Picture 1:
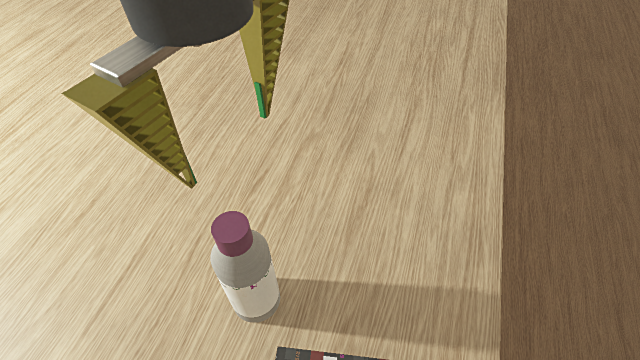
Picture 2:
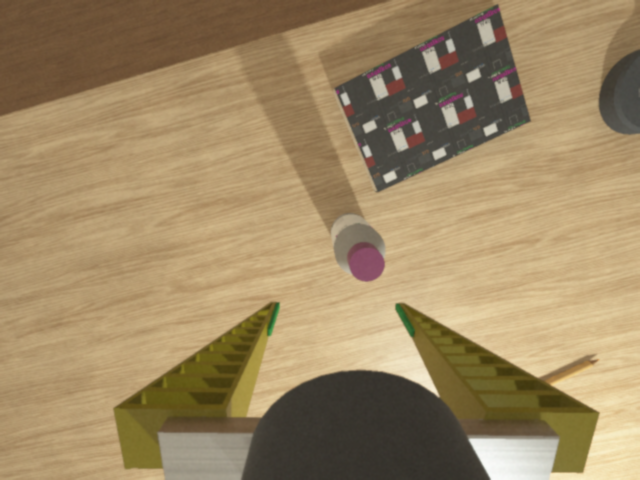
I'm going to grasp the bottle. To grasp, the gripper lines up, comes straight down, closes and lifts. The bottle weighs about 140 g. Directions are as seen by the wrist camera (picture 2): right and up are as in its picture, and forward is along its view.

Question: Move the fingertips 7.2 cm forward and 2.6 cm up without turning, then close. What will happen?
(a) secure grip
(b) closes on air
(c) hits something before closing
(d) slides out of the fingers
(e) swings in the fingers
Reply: c

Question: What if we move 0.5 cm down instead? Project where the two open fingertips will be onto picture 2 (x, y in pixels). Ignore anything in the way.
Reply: (279, 312) and (394, 313)

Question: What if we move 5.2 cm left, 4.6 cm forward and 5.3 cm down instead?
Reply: (220, 360) and (310, 361)

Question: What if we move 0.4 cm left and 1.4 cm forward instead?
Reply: (277, 299) and (383, 300)

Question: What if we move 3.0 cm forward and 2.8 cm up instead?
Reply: (286, 255) and (383, 256)

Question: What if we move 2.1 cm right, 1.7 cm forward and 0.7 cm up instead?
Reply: (315, 288) and (419, 289)

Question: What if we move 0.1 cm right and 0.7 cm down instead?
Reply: (282, 317) and (397, 318)

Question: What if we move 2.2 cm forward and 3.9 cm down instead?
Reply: (284, 355) and (386, 356)

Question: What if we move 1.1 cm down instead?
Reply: (279, 324) and (394, 325)
